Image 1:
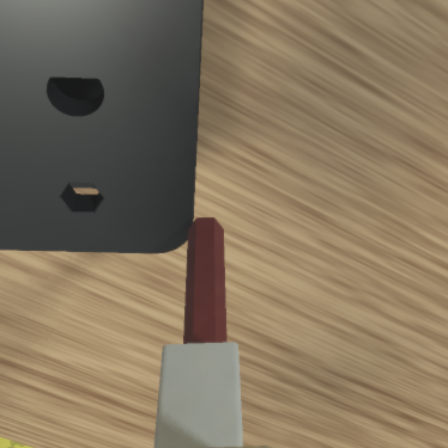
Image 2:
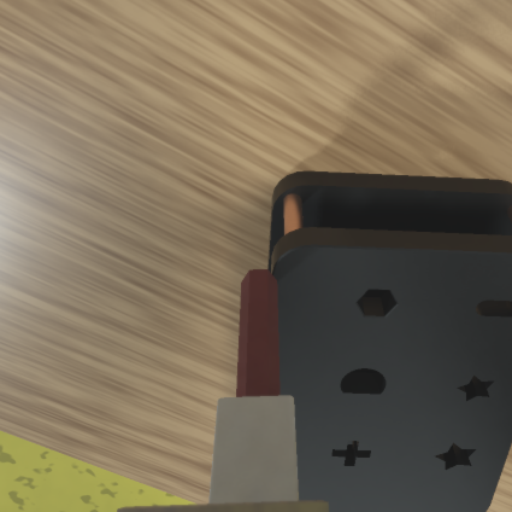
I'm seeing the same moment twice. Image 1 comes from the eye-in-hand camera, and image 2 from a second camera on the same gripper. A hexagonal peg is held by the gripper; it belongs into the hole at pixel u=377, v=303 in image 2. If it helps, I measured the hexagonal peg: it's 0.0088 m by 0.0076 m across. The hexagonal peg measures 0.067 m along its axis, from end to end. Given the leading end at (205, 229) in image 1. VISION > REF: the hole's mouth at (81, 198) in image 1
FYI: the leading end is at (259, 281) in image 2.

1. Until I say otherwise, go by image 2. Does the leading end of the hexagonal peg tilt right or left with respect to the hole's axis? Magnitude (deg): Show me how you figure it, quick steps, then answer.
Leading end at (259, 281)
30 mm back along its center line: (258, 379)
If it were straight, that would be at (256, 379)
The difference has a component of 1.4 px right
At about 4.89 px/mm, that's 1.4 / 4.89 = 0.3 mm
Its tail end leans asin(0.3 / 30) = 1° that way, so its leading end points left
Answer: 1° left

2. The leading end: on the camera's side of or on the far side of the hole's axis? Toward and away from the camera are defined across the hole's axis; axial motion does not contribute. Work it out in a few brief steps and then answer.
Image 2: leading end at (259, 281), hole at (377, 303)
Image 1: leading end at (205, 229), hole at (81, 198)
Let g be the gap along the axis, d the offset away from image 2's camera, and s the offset to the right in image 2
s ≈ -28.5 mm
In image 2 it looks -9.9 mm out along the axis: 0.69 g + 0.72 d + 0.09 s = -9.9
In image 1 it looks 0.9 mm out along the axis: 0.63 g - 0.72 d + 0.3 s = 0.9
Solving: g = 1.6 mm, d = -11.7 mm
Answer: Camera's side
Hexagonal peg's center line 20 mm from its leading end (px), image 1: (205, 289)
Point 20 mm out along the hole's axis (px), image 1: (67, 257)
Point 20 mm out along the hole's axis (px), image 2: (389, 365)
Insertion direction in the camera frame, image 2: [0.00, -0.49, 0.87]
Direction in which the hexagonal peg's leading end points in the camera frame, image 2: [-0.01, -0.49, 0.87]
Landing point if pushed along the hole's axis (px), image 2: (259, 277)
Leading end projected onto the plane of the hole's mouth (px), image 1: (205, 225)
